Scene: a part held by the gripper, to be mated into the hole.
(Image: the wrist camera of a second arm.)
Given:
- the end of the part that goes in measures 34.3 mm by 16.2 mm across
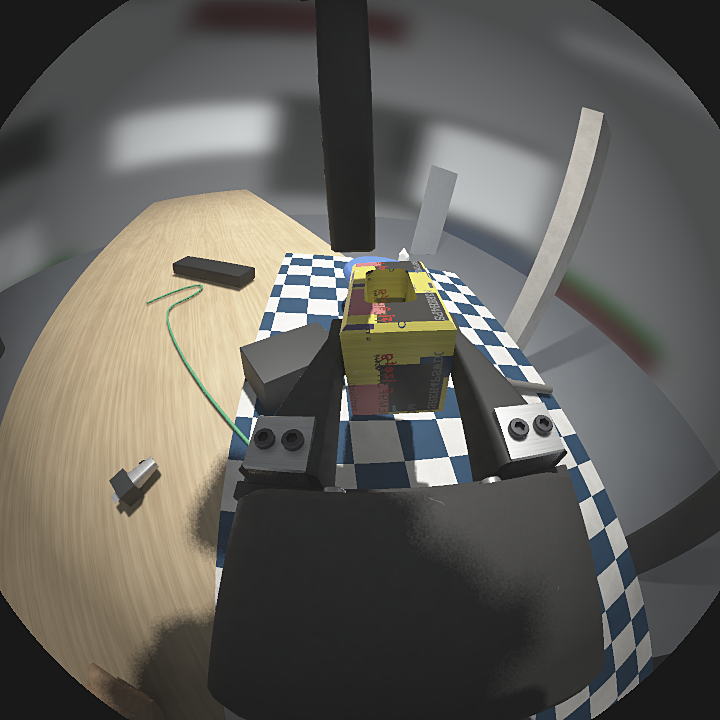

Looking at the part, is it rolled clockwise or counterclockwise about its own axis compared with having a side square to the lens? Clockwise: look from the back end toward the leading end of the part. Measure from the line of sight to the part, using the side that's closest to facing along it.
clockwise

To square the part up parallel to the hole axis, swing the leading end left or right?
right

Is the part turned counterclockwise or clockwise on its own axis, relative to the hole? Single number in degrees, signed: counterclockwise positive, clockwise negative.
0

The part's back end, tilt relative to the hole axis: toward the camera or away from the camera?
toward

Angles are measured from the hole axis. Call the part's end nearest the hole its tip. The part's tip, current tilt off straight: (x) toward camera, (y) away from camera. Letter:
y
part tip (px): x=355, y=239
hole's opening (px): x=388, y=283
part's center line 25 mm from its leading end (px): x=352, y=180
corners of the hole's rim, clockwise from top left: x=365, y=270, x=406, y=268, x=418, y=301, x=363, y=304
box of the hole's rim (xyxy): [363, 268, 418, 304]
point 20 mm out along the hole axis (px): x=386, y=239
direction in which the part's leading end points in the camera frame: [0.04, 0.74, 0.68]
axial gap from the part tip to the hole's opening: 20.9 mm
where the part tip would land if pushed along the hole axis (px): x=359, y=285
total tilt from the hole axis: 5 degrees
